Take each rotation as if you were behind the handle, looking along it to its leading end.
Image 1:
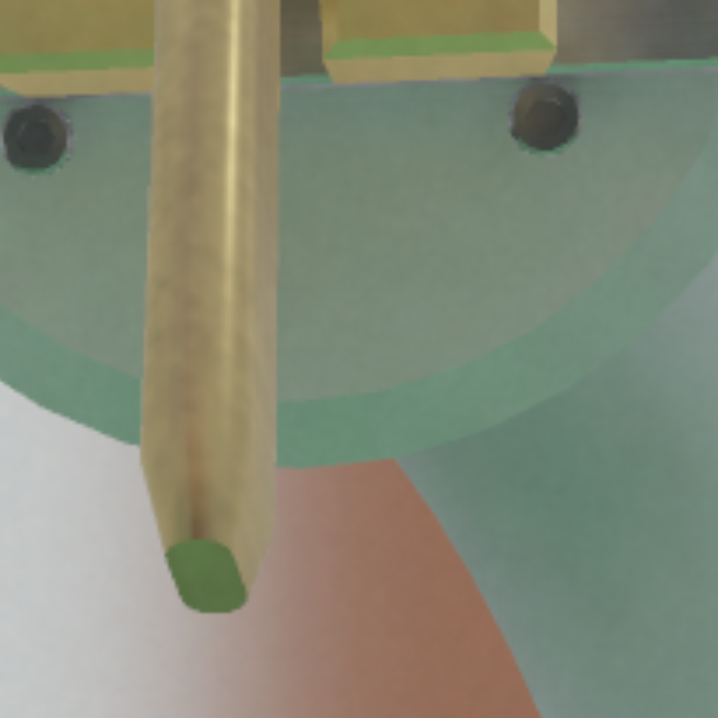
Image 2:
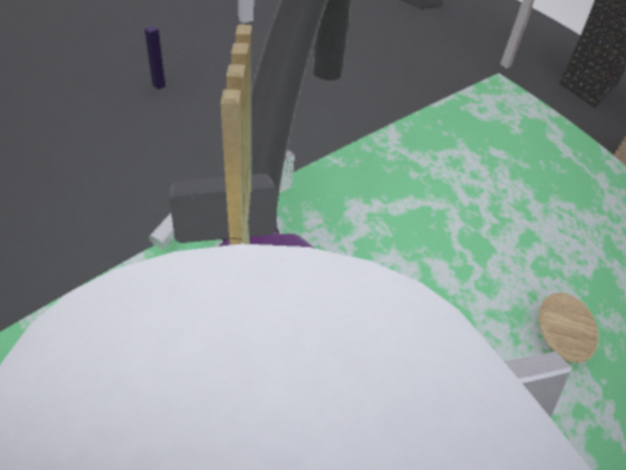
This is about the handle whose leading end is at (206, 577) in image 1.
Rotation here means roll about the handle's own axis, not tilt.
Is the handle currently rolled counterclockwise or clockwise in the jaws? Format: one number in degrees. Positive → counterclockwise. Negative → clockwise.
-6
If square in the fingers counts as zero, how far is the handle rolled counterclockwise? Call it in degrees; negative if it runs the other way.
-6
